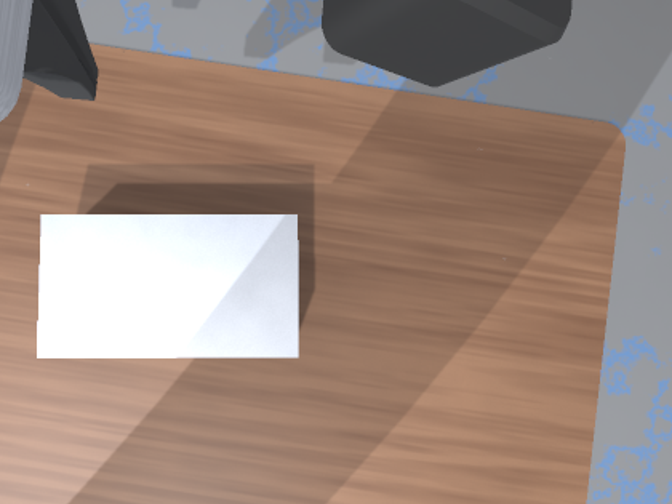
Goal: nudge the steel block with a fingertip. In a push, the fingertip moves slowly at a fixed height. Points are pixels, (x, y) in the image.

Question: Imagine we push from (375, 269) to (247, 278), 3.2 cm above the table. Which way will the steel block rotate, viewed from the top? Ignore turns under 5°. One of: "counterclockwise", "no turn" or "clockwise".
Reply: no turn
